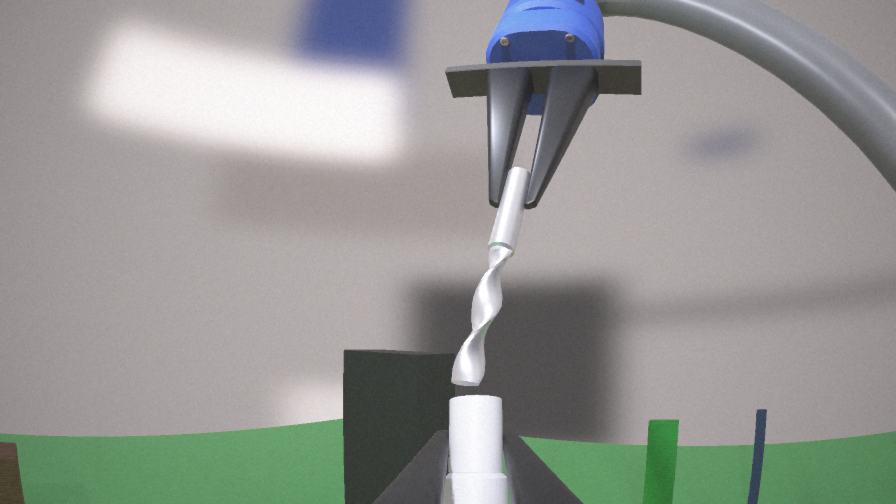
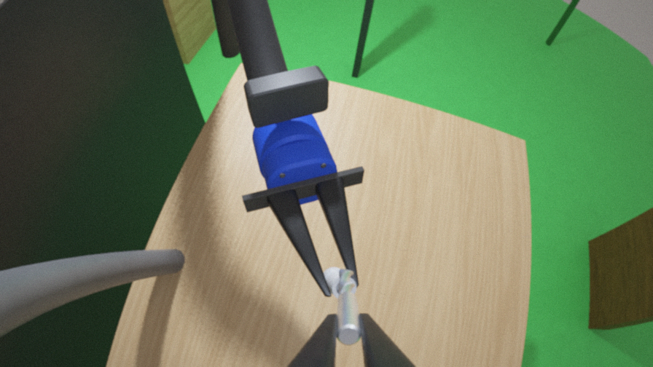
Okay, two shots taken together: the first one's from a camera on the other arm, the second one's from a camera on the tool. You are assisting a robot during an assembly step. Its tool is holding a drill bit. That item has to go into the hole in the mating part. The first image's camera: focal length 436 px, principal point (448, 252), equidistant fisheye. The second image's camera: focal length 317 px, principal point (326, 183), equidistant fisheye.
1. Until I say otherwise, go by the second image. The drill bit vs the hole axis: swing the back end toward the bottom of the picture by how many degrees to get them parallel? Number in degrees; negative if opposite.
-8.4

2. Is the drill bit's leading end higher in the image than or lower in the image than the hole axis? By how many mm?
11.2 mm higher

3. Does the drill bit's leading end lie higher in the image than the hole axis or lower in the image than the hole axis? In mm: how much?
11.2 mm higher

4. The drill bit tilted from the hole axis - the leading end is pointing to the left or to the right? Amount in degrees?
12.9° right

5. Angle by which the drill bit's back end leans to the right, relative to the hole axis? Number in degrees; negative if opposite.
-12.9
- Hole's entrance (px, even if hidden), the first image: (475, 400)
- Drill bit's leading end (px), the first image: (464, 383)
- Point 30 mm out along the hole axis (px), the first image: (475, 314)
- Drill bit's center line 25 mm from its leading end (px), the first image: (484, 311)
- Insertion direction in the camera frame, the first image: [-0.02, 0.86, -0.51]
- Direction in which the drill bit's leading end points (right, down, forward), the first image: [-0.27, 0.79, -0.55]
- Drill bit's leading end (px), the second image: (346, 272)
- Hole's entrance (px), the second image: (344, 288)
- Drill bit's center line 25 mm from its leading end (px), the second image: (346, 284)
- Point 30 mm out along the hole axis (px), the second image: (356, 297)
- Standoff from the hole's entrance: 3.2 mm
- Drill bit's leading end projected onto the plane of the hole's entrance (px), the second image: (345, 271)
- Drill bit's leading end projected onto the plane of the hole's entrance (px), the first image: (464, 393)

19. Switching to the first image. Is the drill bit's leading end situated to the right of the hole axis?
No
